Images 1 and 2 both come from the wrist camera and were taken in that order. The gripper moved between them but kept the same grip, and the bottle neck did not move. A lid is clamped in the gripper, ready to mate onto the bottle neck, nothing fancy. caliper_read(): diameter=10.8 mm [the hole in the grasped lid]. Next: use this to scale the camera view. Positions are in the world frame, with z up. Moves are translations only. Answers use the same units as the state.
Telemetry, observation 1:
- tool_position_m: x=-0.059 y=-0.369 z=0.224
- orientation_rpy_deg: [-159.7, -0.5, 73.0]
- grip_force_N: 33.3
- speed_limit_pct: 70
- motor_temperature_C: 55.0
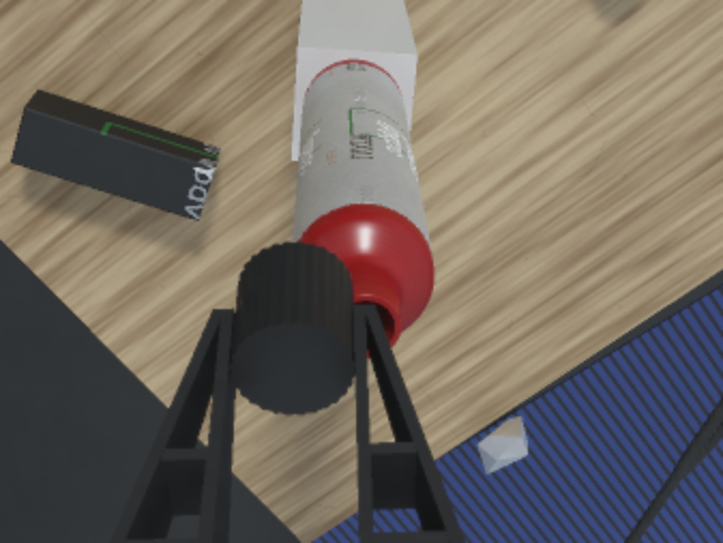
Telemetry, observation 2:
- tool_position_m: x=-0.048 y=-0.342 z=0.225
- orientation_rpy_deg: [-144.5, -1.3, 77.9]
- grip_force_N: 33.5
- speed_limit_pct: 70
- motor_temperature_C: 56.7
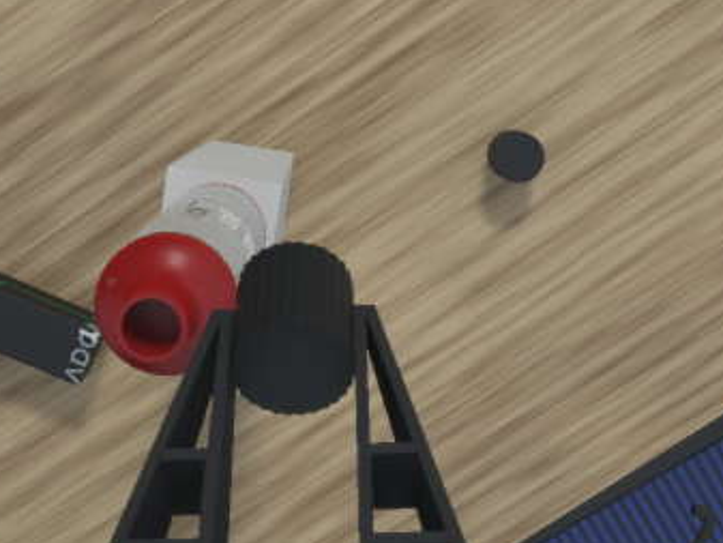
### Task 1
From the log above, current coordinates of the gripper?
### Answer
x=-0.048 y=-0.342 z=0.225
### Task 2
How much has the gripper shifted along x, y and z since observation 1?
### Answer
x=0.011 y=0.027 z=0.001
